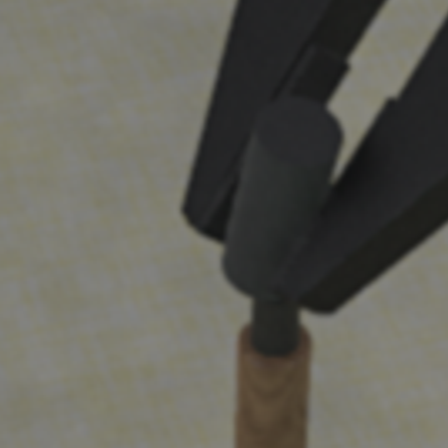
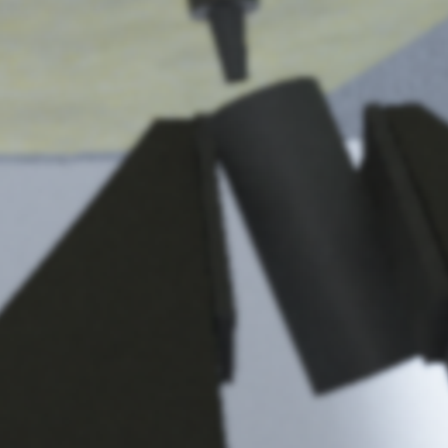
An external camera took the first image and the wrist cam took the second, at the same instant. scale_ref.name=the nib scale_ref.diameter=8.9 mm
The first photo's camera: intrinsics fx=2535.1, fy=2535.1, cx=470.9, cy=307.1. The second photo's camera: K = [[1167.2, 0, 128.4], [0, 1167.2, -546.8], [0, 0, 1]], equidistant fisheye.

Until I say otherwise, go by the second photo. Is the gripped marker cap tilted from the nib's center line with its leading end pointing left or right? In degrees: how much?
Left, 11°
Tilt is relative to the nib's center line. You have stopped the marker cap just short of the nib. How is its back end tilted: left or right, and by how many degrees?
Right, 11°
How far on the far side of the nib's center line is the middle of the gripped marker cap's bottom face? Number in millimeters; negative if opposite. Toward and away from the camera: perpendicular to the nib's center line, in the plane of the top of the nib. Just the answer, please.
5.7
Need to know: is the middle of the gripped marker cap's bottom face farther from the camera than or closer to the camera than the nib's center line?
Farther
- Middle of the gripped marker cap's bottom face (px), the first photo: [262, 268]
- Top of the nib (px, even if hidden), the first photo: [278, 251]
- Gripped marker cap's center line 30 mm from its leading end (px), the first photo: [294, 150]
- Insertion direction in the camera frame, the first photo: [-0.08, 0.71, 0.70]
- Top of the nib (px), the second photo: [237, 80]
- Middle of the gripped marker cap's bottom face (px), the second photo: [260, 100]
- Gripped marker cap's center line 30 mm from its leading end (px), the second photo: [361, 338]
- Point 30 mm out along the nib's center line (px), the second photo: [283, 344]
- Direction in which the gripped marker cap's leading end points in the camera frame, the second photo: [-0.31, -0.65, 0.69]
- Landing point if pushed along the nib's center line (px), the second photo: [258, 88]
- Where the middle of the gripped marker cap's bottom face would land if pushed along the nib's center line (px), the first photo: [262, 274]
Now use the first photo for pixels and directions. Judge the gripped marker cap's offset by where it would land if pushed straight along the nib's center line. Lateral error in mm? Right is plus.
-2.4 mm
